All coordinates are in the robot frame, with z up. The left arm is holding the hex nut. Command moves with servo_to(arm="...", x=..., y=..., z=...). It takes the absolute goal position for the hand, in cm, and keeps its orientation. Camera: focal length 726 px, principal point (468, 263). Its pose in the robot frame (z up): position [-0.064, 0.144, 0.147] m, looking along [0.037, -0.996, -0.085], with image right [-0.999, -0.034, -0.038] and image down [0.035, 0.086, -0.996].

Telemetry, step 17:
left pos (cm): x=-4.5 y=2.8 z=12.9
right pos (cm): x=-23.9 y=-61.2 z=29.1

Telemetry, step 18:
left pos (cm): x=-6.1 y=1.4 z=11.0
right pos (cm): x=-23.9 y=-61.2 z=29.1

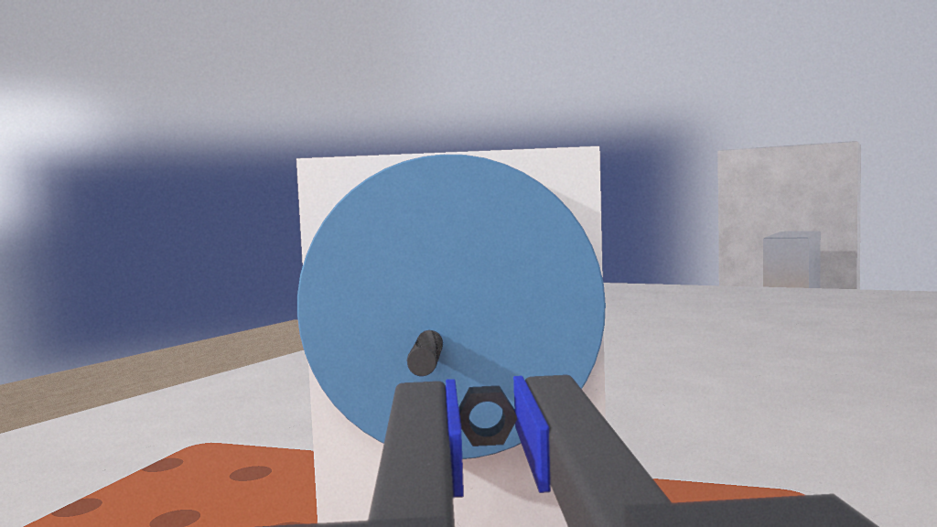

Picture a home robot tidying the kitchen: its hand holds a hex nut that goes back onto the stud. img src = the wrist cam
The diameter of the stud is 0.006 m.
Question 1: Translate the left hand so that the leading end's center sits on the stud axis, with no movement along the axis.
servo_to(arm="left", x=-4.9, y=1.4, z=11.8)
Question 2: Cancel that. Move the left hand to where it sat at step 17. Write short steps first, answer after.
Now at x=-6.1 y=1.4 z=11.0
Move by x=1.6 y=1.4 z=1.9
x: -6.1 + 1.6 = -4.5
y: 1.4 + 1.4 = 2.8
z: 11.0 + 1.9 = 12.9
Answer: servo_to(arm="left", x=-4.5, y=2.8, z=12.9)
